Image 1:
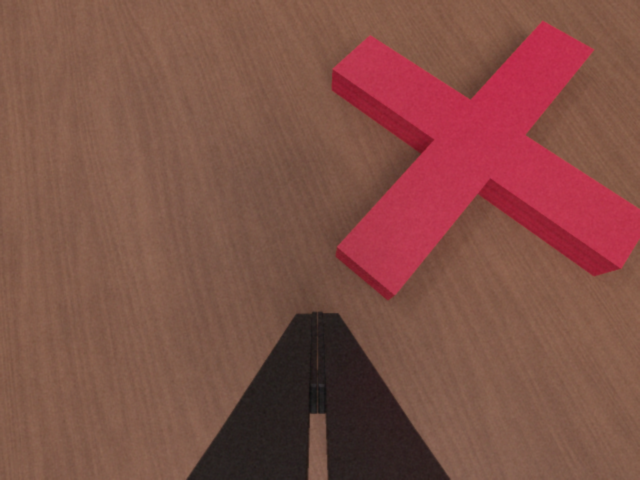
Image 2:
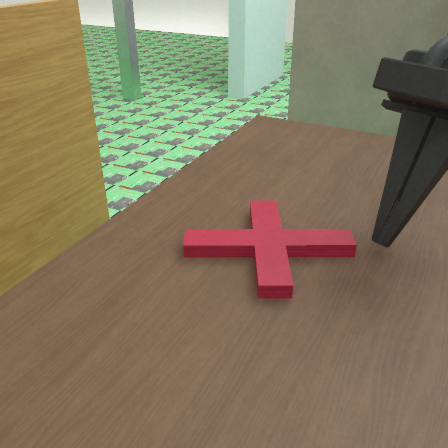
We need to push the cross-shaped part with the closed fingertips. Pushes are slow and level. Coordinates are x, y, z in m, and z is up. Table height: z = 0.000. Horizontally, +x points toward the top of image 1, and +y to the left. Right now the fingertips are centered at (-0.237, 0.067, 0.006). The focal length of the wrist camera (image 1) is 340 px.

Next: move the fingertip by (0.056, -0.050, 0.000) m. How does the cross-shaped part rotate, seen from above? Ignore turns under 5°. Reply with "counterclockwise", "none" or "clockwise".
none
